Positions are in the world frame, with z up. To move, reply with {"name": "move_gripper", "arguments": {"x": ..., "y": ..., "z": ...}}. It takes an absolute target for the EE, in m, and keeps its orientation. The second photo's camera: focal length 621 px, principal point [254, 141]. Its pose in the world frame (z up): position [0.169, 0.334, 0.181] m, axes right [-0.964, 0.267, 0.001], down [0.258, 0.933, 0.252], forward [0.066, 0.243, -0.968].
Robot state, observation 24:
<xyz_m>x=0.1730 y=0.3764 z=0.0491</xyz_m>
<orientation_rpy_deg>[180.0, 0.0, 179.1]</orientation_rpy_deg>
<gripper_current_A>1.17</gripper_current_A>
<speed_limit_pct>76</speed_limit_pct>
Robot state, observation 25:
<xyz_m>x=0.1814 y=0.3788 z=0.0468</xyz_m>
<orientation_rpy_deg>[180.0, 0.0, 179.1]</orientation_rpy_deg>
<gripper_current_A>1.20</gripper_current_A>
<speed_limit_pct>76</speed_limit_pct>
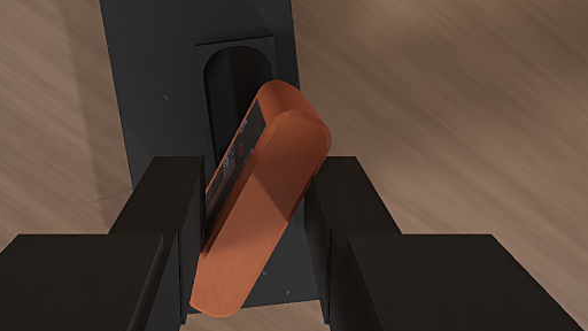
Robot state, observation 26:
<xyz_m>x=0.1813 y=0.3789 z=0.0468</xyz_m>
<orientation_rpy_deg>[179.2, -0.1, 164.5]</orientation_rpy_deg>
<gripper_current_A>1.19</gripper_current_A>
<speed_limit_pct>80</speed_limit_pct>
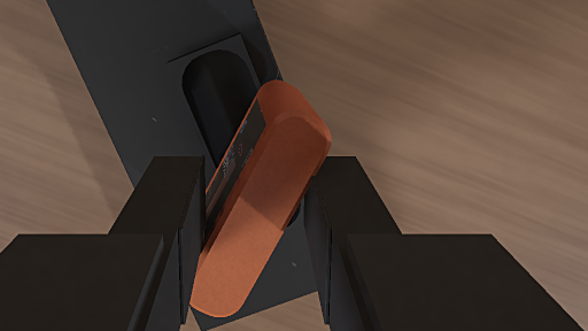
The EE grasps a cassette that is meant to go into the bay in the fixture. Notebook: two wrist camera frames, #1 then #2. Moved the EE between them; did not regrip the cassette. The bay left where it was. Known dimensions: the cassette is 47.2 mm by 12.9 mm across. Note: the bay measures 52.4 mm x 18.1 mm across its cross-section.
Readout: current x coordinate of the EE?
0.1813 m

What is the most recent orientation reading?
[179.2, -0.1, 164.5]
